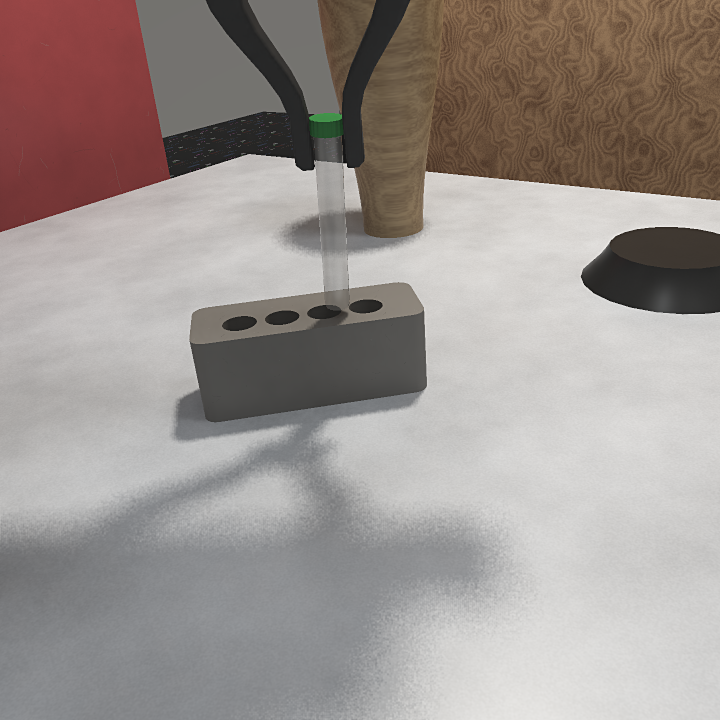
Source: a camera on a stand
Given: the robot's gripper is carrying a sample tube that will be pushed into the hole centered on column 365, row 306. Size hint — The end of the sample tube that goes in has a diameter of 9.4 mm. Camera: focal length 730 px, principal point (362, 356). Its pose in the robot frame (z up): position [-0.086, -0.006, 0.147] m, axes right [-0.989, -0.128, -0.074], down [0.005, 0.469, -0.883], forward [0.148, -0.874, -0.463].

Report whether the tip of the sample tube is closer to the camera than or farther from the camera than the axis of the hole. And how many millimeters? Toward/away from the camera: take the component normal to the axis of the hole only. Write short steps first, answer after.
Lower end at (337, 305), hole at (365, 306)
Gap along the axis ≈ 3.5 mm
Pushed straight in, it lands at (338, 313)
Its miss has a component of 4.9 px closer to the camera
Scale that way ≈ 1.06 px/mm
Offset = 4.9 / 1.06 = 4.6 mm
Answer: 4.6 mm closer
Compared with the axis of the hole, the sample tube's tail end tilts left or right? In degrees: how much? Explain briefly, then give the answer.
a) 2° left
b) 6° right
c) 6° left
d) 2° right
Lower end at (337, 305)
50 mm back along its center line: (329, 175)
If it were straight, that would be at (324, 173)
The difference has a component of 5.3 px right
At about 2.91 px/mm, that's 5.3 / 2.91 = 1.8 mm
Its tail end leans asin(1.8 / 50) = 2° that way, so its lower end points left
Answer: d
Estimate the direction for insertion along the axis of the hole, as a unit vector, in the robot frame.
[0.00, 0.00, -1.00]
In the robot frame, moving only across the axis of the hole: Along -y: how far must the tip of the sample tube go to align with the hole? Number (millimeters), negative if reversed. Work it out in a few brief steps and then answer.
Move right ≈ 10.7 mm, along [-0.98, -0.18, 0.00]
Move farther from the camera ≈ 4.7 mm, along [0.18, -0.98, 0.00]
y: 10.7 × -0.18 + 4.7 × -0.98 = -6.5 mm
Answer: 6.5
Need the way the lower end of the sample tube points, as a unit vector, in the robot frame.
[0.05, -0.07, -1.00]
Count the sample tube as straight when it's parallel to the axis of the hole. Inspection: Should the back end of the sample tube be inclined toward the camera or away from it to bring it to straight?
The back end should be inclined 4° away from the camera.
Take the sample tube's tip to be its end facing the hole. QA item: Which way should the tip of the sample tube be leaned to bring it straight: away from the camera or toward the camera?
The tip should be leaned 4° toward the camera.
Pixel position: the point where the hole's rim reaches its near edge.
(366, 313)
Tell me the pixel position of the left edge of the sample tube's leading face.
(326, 305)
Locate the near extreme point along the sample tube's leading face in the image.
(337, 310)
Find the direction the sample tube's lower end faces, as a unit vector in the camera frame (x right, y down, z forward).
[0.03, 0.85, 0.53]
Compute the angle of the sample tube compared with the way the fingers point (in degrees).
5
